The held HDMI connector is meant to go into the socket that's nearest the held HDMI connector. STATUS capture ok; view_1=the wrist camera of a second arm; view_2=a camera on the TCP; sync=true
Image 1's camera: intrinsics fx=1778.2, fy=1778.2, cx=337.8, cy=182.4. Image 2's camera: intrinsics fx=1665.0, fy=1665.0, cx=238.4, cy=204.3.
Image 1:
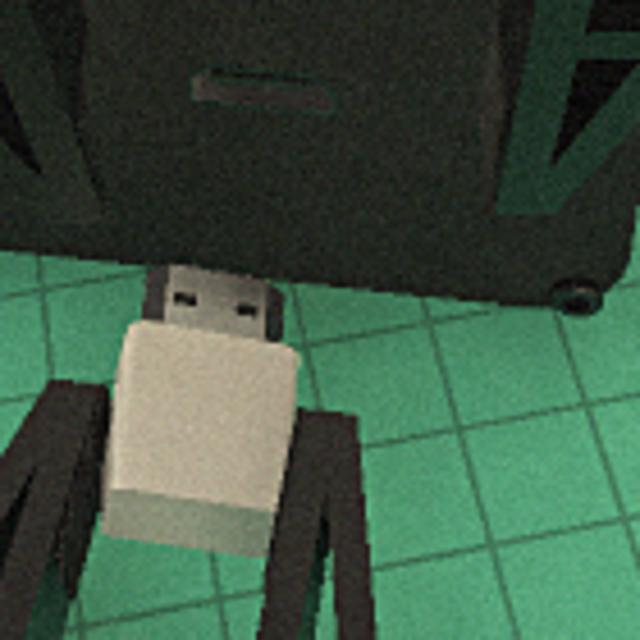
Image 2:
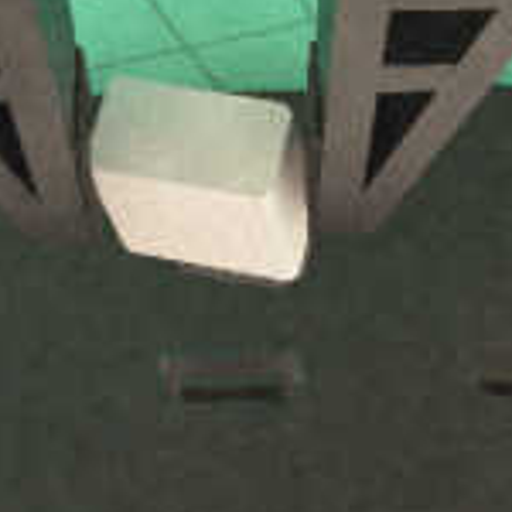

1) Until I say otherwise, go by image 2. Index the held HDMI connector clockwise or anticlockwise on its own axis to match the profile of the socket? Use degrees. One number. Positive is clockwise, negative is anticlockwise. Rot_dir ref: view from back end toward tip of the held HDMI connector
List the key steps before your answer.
Across its tip, its midline runs from [164, 245] to [305, 272]
Matched to the socket, that would run from [161, 264] to [307, 253]
So it's rolled about 15° clockwise
Final answer: -15
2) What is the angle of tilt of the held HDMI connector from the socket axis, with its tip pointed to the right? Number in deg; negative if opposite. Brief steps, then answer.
Tip at [234, 258]
20 mm back along its center line: [202, 173]
If it were straight, that would be at [231, 161]
The difference has a component of 29.3 px to the left
At about 11.82 px/mm, that's 29.3 / 11.82 = 2.5 mm
Its back end leans asin(2.5 / 20) = 7° that way, so its tip points to the right
Final answer: 7
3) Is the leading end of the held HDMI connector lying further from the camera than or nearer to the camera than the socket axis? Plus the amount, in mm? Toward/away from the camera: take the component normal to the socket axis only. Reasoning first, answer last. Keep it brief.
Image 2: tip at [234, 258], socket at [232, 378]
Image 1: tip at [215, 284], socket at [261, 89]
Let g be the gap along the axis, d the offset away from image 2's camera, and s the offset to the right in image 2
s ≈ 0.7 mm
In image 2 it looks 11.3 mm out along the axis: 0.35 g + 0.94 d = 11.3
In image 1 it looks 19.9 mm out along the axis: 0.76 g + 0.63 d + 0.16 s = 19.9
Solving: g = 23.2 mm, d = 3.4 mm
Final answer: Further, 3.4 mm
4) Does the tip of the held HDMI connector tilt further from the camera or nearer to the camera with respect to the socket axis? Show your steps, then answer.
Tip at [234, 258]
20 mm back along its center line: [202, 173]
If it were straight, that would be at [231, 161]
The difference has a component of 9.3 px nearer to the camera
At about 10.49 px/mm, that's 9.3 / 10.49 = 0.9 mm
Its back end leans asin(0.9 / 20) = 3° that way, so its tip points further from the camera
Final answer: Further
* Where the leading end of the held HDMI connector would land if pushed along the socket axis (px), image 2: [237, 346]
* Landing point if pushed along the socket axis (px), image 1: [258, 111]
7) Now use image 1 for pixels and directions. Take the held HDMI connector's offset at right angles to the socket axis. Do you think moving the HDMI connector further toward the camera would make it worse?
No
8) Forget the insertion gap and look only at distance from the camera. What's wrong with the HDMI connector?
Too far from the camera.
